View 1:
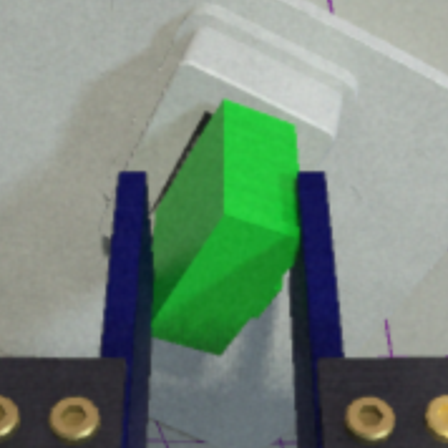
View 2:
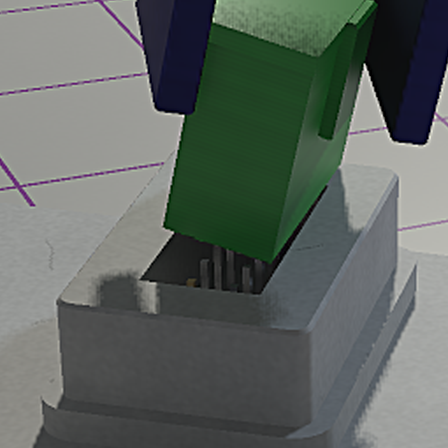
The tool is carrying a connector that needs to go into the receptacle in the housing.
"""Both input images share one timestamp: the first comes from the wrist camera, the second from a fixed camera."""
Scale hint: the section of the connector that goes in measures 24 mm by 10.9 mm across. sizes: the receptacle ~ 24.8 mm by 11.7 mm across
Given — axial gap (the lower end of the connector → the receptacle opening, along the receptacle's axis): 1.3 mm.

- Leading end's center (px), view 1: (222, 168)
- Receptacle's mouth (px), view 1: (208, 187)
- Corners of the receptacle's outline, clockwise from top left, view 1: (205, 110), (280, 147), (210, 256), (143, 224)
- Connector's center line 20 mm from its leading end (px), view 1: (222, 274)
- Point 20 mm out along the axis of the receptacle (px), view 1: (176, 280)
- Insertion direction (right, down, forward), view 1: [0.20, -0.68, 0.71]
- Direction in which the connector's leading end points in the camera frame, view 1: [0.00, -0.76, 0.66]
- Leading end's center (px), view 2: (255, 196)
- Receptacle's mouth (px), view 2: (238, 231)
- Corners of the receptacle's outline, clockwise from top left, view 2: (217, 172), (328, 185), (260, 295), (138, 280)
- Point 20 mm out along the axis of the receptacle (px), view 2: (232, 40)
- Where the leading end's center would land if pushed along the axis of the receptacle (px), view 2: (255, 208)
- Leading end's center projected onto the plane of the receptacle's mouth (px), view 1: (224, 163)
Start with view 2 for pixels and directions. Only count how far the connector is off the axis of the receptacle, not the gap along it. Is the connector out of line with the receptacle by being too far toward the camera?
No
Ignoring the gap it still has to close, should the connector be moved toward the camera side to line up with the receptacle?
Yes
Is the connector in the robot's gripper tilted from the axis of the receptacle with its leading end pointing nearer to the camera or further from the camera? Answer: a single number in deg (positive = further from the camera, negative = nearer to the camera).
4
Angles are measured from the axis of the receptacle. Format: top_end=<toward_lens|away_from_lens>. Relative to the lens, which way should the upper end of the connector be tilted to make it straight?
top_end=away_from_lens
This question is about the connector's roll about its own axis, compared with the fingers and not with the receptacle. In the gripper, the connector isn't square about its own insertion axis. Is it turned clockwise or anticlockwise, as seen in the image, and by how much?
clockwise, 25°
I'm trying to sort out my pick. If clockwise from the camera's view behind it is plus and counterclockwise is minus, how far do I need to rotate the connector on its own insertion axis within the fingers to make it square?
-25°
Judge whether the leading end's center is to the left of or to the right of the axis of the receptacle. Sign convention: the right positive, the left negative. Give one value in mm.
2
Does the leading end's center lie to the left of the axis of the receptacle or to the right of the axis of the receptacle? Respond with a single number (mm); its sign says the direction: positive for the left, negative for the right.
-2
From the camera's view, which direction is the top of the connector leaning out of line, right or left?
Right
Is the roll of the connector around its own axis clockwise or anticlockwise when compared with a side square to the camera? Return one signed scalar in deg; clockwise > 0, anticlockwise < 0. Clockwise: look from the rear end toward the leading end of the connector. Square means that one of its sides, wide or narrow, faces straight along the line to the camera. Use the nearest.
12
